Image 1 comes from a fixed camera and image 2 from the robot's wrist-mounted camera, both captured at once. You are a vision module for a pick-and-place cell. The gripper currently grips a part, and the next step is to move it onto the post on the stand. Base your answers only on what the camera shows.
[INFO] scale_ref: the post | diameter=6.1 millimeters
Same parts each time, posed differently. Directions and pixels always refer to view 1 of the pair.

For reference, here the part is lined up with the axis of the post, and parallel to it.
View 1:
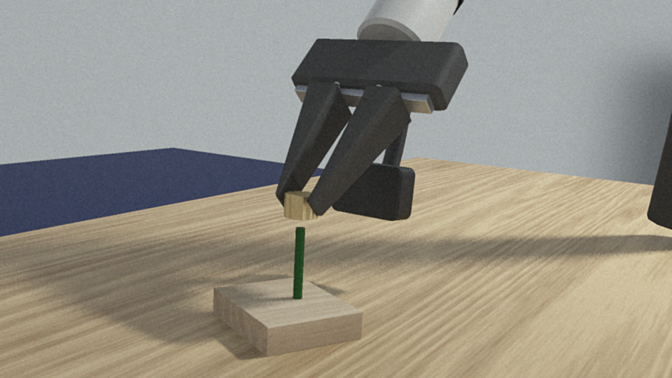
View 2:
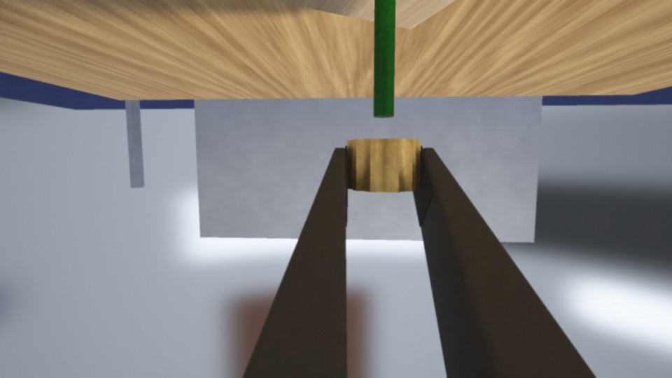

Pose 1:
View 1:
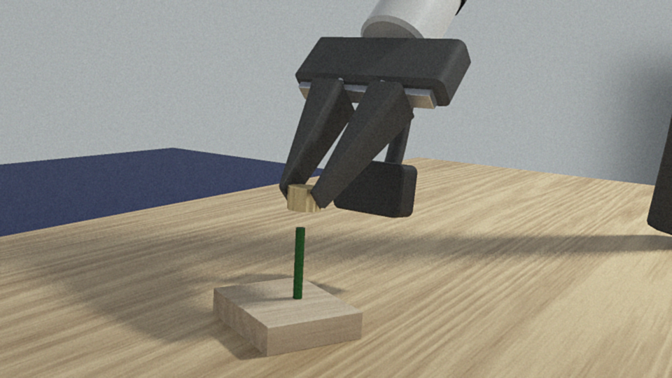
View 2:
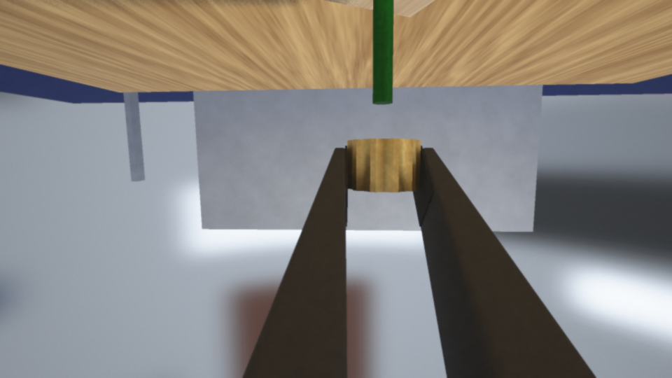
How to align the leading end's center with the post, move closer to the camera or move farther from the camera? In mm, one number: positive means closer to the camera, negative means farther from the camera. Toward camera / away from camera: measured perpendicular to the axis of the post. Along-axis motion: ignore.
2

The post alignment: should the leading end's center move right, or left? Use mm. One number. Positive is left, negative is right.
2
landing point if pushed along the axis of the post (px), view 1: [303, 227]

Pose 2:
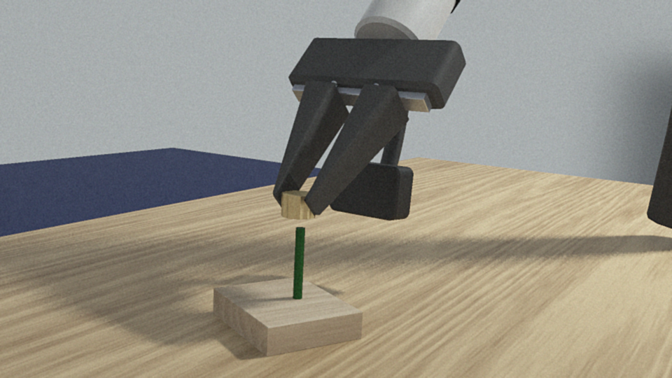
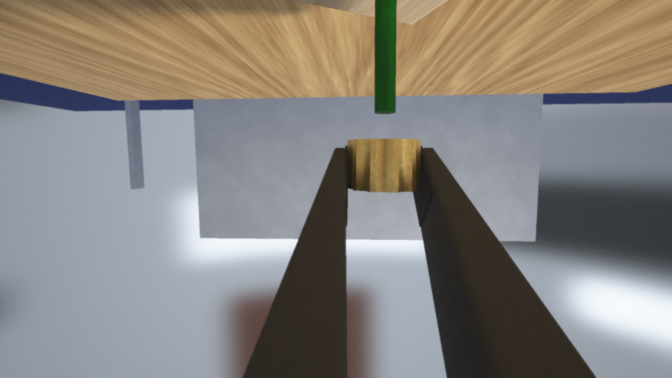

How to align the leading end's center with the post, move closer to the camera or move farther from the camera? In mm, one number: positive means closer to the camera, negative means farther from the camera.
-2

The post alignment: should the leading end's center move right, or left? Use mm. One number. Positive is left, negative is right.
-2
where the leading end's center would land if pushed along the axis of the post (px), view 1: [297, 228]
